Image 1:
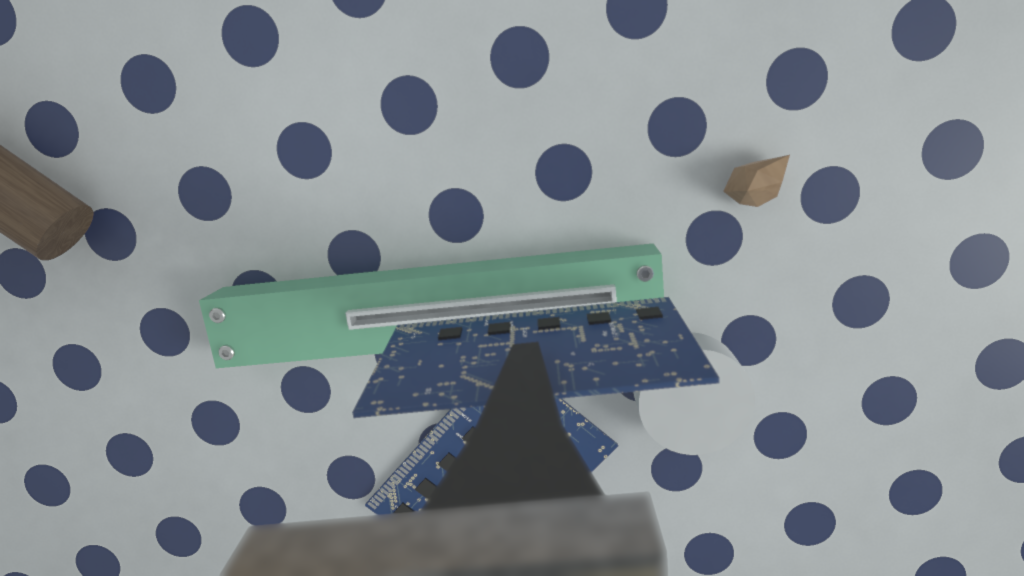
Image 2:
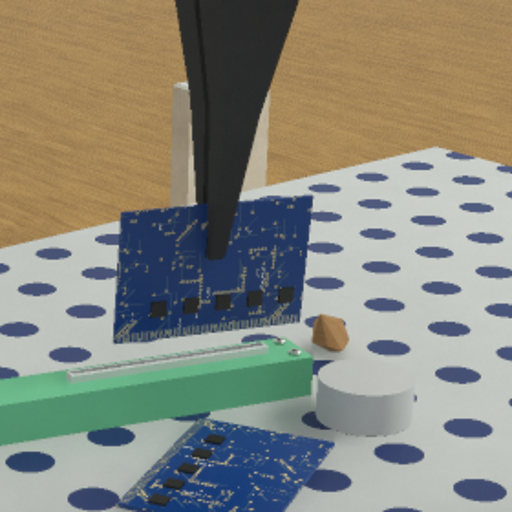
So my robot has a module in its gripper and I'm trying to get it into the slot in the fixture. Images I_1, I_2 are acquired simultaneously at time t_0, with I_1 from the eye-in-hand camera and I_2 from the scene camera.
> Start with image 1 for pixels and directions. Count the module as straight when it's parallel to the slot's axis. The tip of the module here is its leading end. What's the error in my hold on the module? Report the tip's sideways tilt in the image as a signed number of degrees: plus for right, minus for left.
-2.5°

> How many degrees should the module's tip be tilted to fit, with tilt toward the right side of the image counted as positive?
2.5°

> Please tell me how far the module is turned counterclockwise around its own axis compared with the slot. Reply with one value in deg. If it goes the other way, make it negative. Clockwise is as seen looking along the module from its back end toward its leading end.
0.0

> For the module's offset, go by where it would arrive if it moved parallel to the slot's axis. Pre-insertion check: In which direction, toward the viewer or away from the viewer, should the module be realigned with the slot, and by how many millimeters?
Away from the viewer, 5.2 mm

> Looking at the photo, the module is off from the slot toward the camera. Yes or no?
Yes

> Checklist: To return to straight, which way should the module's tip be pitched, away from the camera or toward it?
The tip should be pitched 2.4° away from the camera.

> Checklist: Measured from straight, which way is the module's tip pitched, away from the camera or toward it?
The tip is pitched 2.4° toward the camera.
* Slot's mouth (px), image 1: (479, 309)
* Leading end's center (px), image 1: (531, 313)
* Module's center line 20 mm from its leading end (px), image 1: (532, 338)
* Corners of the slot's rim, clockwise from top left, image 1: (351, 316), (610, 291), (611, 301), (352, 325)
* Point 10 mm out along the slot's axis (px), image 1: (475, 318)
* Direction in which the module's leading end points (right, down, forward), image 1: [0.02, -0.31, 0.95]
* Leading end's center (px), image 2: (207, 332)
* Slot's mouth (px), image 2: (168, 358)
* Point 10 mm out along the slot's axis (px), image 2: (169, 334)
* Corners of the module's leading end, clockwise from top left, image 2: (117, 342), (293, 321), (295, 323), (118, 344)
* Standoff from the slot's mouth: 8.6 mm
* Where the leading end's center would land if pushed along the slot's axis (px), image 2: (207, 352)
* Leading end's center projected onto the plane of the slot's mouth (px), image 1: (532, 304)

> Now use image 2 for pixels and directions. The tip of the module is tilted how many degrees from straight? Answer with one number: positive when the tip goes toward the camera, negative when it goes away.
-2.0°

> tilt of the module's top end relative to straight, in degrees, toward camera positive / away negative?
+2.0°

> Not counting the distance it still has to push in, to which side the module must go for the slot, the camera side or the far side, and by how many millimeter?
To the camera side, 7.1 mm.

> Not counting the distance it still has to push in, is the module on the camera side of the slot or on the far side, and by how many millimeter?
On the far side, 7.1 mm.
